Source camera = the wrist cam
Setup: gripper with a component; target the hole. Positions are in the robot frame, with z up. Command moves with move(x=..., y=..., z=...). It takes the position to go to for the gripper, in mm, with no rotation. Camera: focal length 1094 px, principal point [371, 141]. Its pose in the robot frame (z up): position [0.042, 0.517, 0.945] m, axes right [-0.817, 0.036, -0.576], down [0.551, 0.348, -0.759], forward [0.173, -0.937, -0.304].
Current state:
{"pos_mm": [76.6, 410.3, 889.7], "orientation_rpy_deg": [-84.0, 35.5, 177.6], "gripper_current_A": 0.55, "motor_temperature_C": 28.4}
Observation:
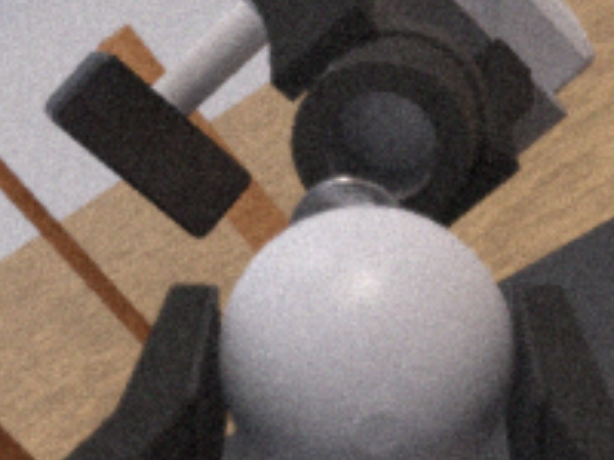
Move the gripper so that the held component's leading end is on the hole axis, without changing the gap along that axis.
move(x=68.9, y=410.1, z=895.1)
